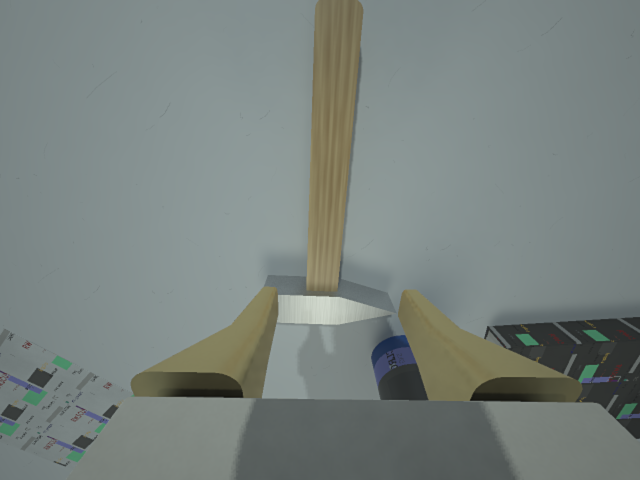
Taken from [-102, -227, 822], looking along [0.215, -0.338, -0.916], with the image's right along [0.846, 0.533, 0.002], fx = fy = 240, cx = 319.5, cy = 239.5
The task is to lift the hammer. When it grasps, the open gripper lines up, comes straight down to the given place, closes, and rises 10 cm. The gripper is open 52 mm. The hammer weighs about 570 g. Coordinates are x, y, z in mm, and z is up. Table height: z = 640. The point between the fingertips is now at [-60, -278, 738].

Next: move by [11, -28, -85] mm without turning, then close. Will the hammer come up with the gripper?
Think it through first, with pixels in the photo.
Open fingertips: [291, 263] and [356, 265]
Their height above the table: 14 mm
Way in: clear.
The fingers overlap it by 7 mm from their tips.
Width at the pads: 24 mm
Once gripped, the pads press on it head-on.
Weight: about 570 g
Center of mass: [317, 289], 25 mm horizontally from the middle of where it's gripped
The pads can hold that.
Answer: Yes

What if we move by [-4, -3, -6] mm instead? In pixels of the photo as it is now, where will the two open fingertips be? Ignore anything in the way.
[268, 292] and [384, 294]

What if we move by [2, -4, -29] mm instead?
[286, 274] and [381, 276]

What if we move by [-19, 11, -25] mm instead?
[262, 235] and [369, 238]

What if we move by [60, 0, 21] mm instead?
[402, 399] and [531, 401]

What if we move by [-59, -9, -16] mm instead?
[157, 235] and [274, 237]

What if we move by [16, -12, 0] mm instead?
[296, 334] and [409, 336]

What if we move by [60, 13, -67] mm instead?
[375, 265] and [447, 267]

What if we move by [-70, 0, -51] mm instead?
[182, 188] and [275, 190]
